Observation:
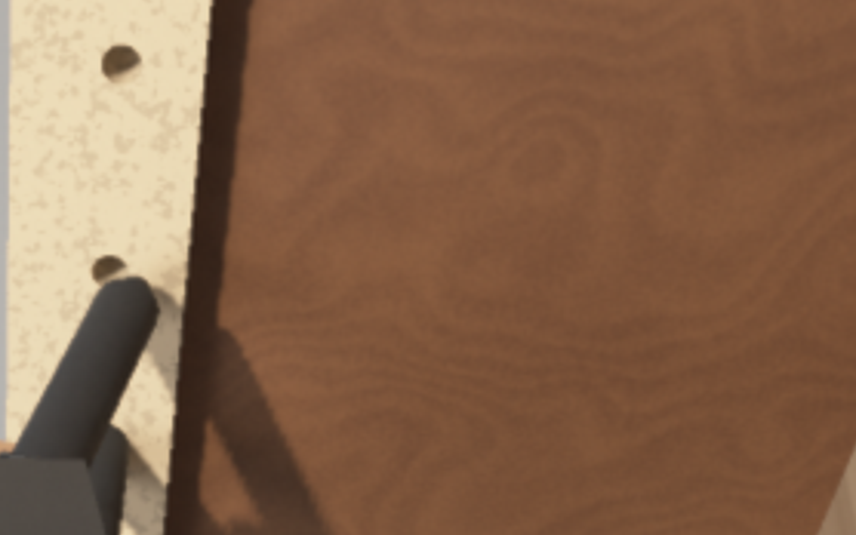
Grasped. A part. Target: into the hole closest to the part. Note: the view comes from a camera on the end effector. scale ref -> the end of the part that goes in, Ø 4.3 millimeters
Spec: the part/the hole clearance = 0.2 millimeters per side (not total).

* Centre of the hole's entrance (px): (109, 272)
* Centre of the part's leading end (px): (136, 288)
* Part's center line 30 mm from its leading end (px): (70, 421)
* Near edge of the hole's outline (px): (112, 255)
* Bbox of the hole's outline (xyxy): [91, 255, 128, 289]
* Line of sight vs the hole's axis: 28°
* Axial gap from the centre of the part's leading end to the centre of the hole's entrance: 3.8 mm
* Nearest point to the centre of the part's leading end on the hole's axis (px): (107, 286)
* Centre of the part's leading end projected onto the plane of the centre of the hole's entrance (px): (138, 273)

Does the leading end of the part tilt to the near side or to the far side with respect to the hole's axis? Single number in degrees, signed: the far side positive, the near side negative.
-2

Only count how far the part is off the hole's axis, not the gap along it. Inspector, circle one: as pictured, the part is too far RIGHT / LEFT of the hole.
Right

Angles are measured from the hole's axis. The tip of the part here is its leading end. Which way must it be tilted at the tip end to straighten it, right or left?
left

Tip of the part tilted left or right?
Right
